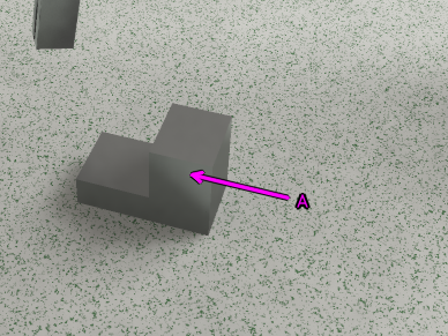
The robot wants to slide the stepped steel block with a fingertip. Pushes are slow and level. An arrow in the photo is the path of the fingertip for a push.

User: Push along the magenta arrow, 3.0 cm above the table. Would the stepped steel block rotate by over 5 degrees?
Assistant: Yes.
